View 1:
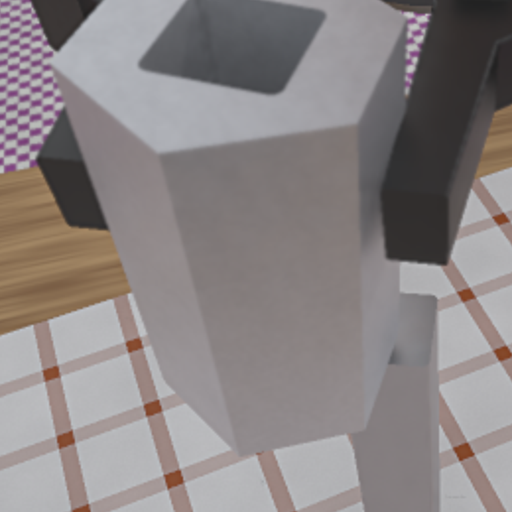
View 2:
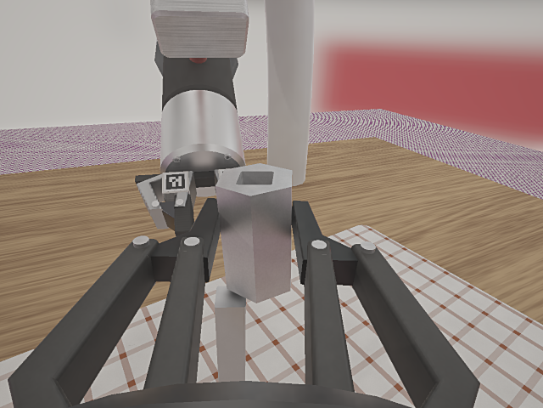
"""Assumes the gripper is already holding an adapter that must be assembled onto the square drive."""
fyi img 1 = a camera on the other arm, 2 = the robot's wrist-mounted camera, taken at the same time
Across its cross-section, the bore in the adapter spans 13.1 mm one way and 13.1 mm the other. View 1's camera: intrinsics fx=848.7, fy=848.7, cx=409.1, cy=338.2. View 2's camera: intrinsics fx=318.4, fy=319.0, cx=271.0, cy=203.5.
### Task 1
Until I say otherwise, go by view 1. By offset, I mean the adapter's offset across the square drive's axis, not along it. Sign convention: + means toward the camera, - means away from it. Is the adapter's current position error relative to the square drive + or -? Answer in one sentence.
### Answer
The error is +.

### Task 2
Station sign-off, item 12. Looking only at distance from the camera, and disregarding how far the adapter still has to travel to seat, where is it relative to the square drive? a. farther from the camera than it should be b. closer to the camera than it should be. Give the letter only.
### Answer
b

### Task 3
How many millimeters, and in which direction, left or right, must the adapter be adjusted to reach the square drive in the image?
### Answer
15 mm, right

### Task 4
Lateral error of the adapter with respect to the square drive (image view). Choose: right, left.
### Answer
Left

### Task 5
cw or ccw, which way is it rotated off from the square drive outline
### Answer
cw

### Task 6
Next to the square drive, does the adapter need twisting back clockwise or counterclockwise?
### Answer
counterclockwise

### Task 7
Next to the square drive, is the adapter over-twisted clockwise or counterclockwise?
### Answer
clockwise

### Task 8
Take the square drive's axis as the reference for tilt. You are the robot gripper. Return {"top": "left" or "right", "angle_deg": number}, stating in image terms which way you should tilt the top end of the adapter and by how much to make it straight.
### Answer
{"top": "left", "angle_deg": 4}
